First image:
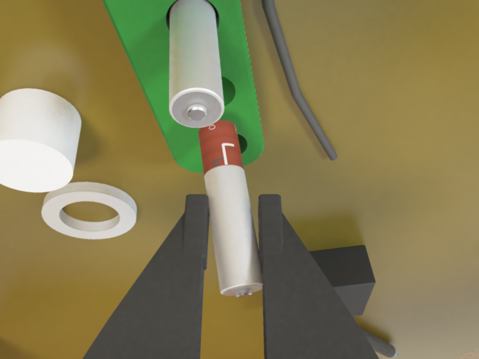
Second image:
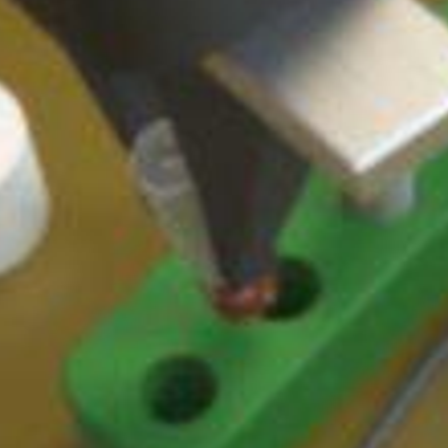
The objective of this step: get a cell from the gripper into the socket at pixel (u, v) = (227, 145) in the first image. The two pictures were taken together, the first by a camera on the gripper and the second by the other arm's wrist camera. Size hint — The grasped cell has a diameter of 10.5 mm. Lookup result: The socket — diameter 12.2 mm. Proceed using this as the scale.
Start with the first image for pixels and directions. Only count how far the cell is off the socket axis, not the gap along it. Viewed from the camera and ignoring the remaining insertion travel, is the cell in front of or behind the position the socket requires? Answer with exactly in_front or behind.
in_front
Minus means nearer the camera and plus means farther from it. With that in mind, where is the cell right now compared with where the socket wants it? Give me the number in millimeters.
-16 mm
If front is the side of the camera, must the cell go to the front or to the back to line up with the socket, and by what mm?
To the back, 16 mm.
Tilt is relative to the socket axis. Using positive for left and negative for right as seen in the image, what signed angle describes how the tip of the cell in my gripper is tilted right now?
4°
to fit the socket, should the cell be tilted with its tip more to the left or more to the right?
right
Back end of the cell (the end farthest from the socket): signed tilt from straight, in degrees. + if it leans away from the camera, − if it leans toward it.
11°
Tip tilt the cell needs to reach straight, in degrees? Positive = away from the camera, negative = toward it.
+11°
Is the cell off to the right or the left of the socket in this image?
The left
